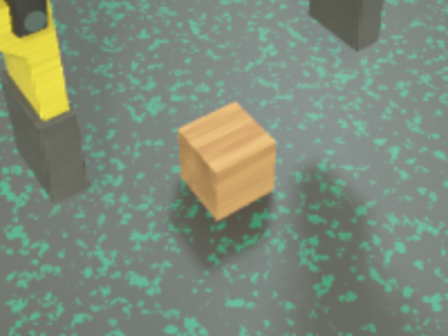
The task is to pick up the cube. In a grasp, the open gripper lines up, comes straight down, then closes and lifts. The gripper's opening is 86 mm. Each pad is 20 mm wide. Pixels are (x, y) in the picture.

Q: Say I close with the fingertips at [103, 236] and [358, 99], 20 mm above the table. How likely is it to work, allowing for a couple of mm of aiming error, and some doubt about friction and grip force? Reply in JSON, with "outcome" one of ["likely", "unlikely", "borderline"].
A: {"outcome": "borderline"}
